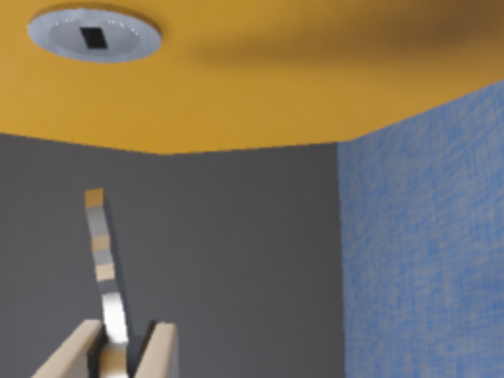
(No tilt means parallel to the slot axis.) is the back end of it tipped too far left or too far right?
right
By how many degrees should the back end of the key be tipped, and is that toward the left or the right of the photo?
12.2°, toward the left.
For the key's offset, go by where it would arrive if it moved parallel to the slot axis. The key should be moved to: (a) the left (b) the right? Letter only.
a
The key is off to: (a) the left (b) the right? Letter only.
b
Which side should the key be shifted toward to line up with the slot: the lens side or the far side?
the lens side
